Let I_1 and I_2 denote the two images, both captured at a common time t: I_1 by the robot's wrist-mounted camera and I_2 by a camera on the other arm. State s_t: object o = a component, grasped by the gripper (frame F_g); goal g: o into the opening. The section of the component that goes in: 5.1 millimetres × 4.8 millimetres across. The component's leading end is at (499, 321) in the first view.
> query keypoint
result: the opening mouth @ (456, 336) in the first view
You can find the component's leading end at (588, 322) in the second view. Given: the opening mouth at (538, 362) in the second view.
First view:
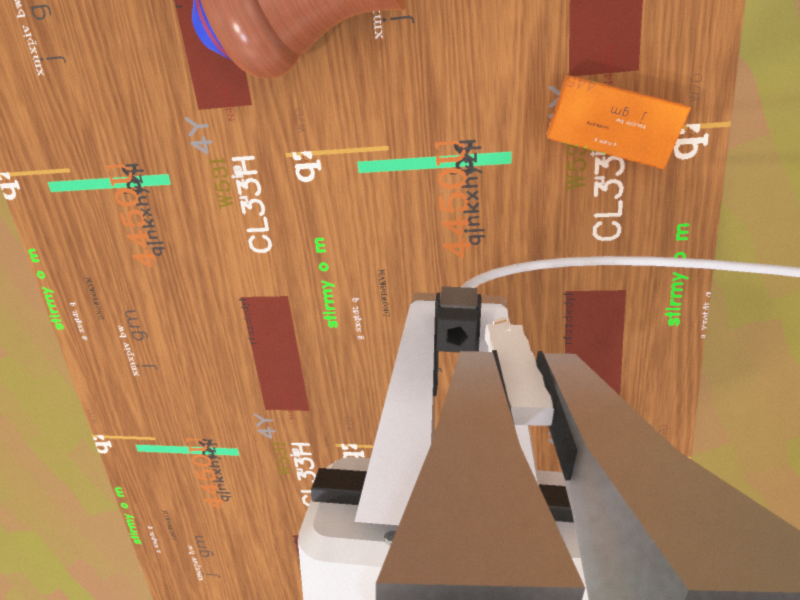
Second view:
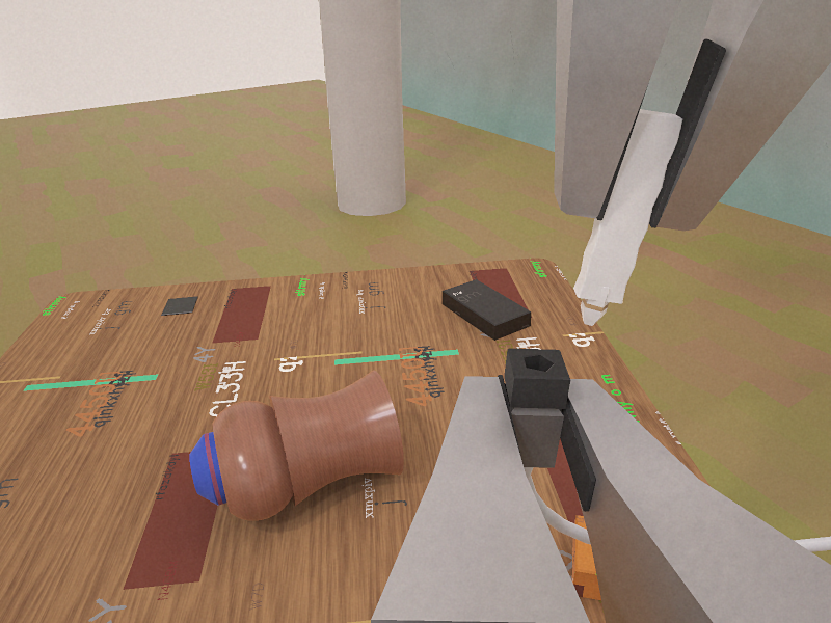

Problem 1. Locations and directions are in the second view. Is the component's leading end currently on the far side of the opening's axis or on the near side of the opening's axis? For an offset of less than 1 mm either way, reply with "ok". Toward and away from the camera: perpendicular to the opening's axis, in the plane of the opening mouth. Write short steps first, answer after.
The second view: leading end at (588, 322), opening at (538, 362)
The first view: leading end at (499, 321), opening at (456, 336)
Let g be the gap along the axis, d the offset away from the second view's camera, and s the offset to the right in the second view
s ≈ 8.2 mm
In the second view it looks 9.4 mm out along the axis: 0.84 g + 0.54 d - 0.02 s = 9.4
In the first view it looks -4.5 mm out along the axis: 0.46 g - 0.86 d + 0.24 s = -4.5
Solving: g = 4.9 mm, d = 10.1 mm
Answer: Far side

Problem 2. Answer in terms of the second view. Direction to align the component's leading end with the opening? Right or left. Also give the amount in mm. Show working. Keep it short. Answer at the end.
Leading end at (588, 322), opening at (538, 362)
Gap along the axis ≈ 4.9 mm
Pushed straight in, it lands at (584, 343)
Its miss has a component of 42.7 px right
Scale that way ≈ 5.19 px/mm
Offset = 42.7 / 5.19 = 8.2 mm
Answer: Left, 8.2 mm

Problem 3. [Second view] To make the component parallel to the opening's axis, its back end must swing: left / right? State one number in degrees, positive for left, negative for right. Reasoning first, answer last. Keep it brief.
Leading end at (588, 322)
30 mm back along its center line: (635, 177)
If it were straight, that would be at (617, 175)
The difference has a component of 18.4 px right
At about 5.92 px/mm, that's 18.4 / 5.92 = 3.1 mm
Its back end leans asin(3.1 / 30) = 6° that way, so its leading end points left
Answer: +6

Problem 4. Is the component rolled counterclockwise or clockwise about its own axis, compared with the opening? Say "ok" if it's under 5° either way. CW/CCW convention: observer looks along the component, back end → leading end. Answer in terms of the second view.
ok
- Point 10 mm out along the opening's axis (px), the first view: (455, 354)
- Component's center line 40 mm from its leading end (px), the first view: (530, 413)
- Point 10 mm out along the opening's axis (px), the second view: (545, 317)
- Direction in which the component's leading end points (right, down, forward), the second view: [-0.14, 0.87, 0.48]
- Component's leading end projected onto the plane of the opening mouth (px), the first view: (499, 313)
